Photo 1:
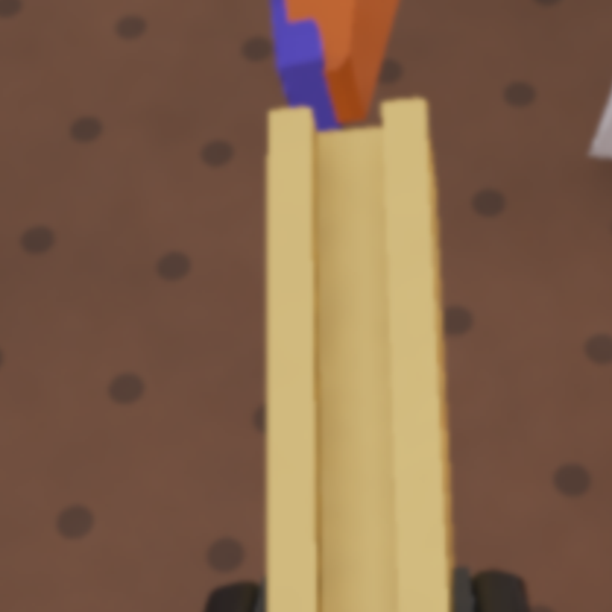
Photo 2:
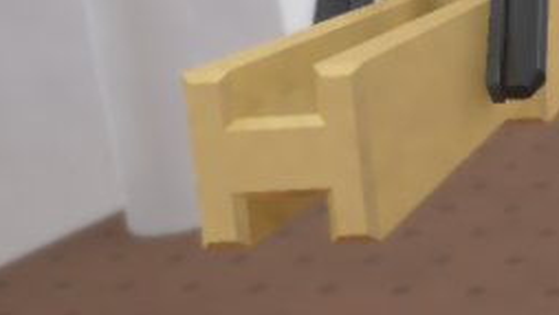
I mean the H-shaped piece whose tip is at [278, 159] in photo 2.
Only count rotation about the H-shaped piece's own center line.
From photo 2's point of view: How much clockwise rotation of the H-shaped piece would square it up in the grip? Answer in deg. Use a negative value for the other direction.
-3
